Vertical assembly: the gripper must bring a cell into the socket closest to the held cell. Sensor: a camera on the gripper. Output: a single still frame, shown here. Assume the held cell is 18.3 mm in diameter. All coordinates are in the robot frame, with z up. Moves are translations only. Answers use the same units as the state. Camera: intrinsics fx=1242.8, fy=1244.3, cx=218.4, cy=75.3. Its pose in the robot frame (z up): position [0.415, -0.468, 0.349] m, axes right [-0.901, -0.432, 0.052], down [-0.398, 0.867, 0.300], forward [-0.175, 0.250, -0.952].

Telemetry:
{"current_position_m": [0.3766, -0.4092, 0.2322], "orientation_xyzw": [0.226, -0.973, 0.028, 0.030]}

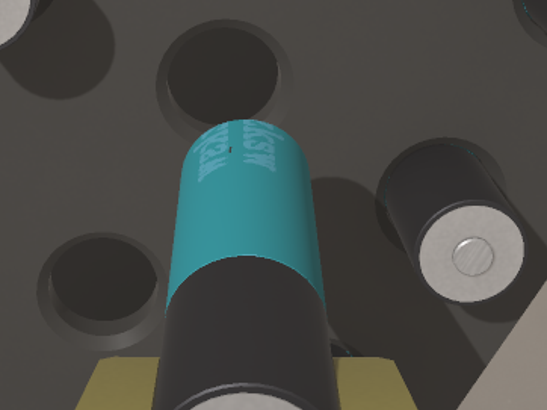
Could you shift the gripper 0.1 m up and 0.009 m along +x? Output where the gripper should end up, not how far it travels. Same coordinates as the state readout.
[0.3856, -0.4092, 0.3322]
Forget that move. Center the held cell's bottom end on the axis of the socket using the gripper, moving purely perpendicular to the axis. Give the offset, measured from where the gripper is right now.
[0.0024, -0.0025, 0.0000]
